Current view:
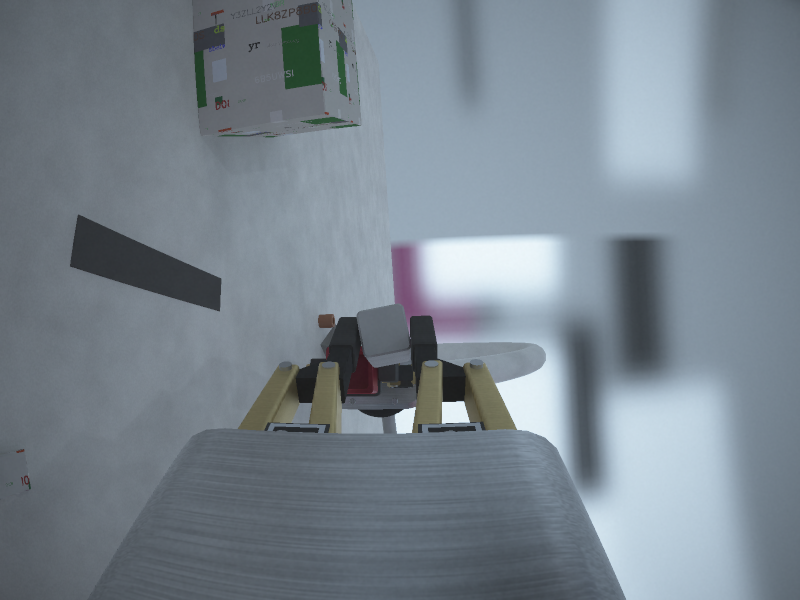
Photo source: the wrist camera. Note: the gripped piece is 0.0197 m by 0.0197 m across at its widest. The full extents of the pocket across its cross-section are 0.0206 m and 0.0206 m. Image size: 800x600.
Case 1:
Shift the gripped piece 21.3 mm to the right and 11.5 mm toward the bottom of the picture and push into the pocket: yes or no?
No. That move goes the wrong way. Twist the gripped piece 10° clockwise, as seen from its back end. Shift the gripped piece 21.3 mm to the left and 11.5 mm toward the bottom of the picture. Then push it straight in.
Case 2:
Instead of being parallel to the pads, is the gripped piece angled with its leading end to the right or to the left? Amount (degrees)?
0°
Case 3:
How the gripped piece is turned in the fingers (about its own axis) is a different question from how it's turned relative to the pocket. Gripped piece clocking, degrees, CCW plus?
+10°
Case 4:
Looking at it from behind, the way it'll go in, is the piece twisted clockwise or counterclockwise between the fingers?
counterclockwise
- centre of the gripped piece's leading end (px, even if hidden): [387, 345]
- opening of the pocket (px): [349, 369]
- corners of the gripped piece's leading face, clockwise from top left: [367, 331], [402, 324], [409, 359], [373, 366]
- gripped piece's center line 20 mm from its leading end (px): [386, 339]
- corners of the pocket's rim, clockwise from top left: [330, 350], [368, 350], [368, 389], [330, 389]
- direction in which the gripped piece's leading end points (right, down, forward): [0.01, 0.25, 0.97]
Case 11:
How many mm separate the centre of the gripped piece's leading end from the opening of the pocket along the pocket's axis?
Hard to tell from nearly end-on: roughly 5 to 28 mm. A look from the side would help.
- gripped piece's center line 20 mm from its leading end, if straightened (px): [384, 340]
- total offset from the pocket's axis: 24.2 mm
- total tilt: 3°
